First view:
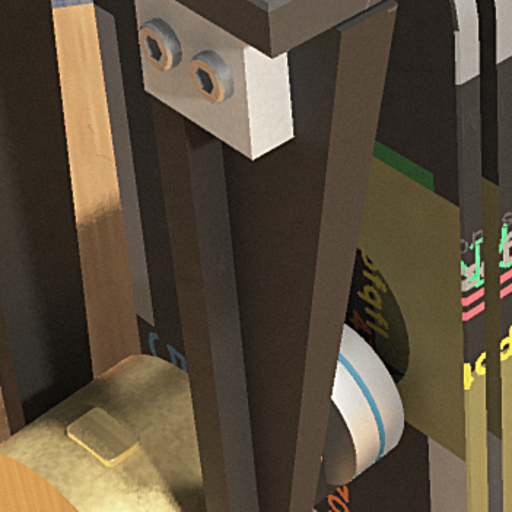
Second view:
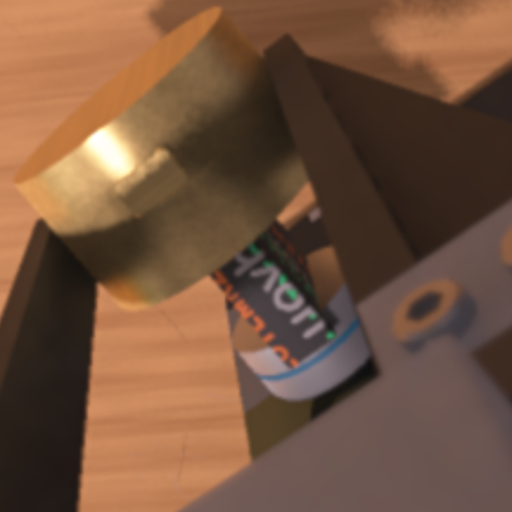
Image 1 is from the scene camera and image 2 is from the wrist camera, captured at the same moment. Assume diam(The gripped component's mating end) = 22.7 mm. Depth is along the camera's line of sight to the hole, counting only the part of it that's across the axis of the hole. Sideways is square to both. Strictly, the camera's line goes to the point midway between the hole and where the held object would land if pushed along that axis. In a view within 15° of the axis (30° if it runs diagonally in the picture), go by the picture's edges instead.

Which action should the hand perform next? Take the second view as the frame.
Tilt the gripped component's rear end 3.6 degrees toward the camera, pivoting on its tip. Shift the gripped component 3 mm right and 9 mm toward the camera. Then guide it straight in.
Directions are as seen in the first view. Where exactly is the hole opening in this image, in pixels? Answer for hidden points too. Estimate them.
(346, 306)
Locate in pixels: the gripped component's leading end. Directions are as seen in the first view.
(350, 378)
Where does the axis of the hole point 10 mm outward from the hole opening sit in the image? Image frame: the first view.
(292, 339)
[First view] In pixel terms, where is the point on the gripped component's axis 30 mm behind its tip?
(188, 498)
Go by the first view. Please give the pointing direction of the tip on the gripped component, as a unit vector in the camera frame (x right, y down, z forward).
[0.71, -0.48, 0.52]
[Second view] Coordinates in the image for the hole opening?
(384, 377)
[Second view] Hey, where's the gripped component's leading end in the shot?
(332, 346)
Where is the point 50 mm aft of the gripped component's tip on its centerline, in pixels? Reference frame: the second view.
(116, 94)
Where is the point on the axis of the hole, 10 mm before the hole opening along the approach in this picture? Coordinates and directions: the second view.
(341, 325)
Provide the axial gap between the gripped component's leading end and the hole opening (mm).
4 mm
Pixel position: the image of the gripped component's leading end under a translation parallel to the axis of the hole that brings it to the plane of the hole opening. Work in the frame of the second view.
(348, 365)
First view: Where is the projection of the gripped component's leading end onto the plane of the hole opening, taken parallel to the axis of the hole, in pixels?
(370, 365)
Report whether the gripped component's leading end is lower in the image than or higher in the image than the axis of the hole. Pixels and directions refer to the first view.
lower
